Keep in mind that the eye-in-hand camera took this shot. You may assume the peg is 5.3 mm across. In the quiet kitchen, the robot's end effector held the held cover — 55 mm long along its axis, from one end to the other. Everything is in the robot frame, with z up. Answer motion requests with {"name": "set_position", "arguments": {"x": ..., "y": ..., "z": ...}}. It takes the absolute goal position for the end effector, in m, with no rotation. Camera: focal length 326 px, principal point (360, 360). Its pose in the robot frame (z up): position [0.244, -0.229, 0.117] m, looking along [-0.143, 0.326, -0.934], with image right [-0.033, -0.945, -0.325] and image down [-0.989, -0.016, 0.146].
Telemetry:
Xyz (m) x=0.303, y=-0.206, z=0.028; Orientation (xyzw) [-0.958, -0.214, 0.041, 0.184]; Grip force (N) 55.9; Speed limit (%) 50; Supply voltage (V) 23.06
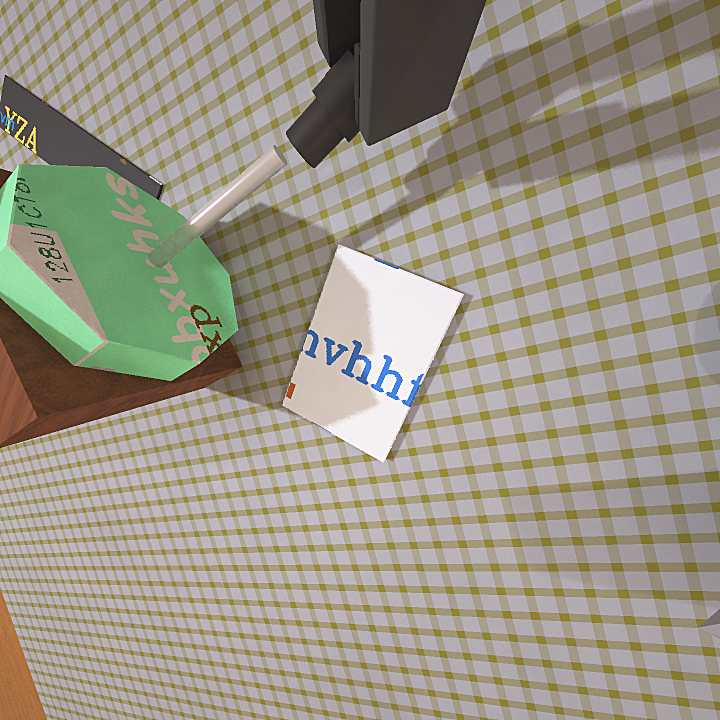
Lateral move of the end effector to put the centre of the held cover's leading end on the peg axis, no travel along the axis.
{"name": "set_position", "arguments": {"x": 0.303, "y": -0.206, "z": 0.032}}
